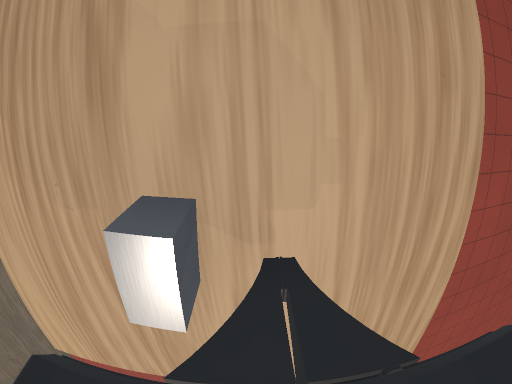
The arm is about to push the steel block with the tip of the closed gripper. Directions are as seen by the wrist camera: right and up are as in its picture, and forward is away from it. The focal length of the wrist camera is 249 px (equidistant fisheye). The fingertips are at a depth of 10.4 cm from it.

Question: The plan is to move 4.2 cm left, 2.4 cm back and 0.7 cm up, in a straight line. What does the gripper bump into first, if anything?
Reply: The steel block

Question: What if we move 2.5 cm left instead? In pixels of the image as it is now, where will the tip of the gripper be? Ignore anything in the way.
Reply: [220, 262]
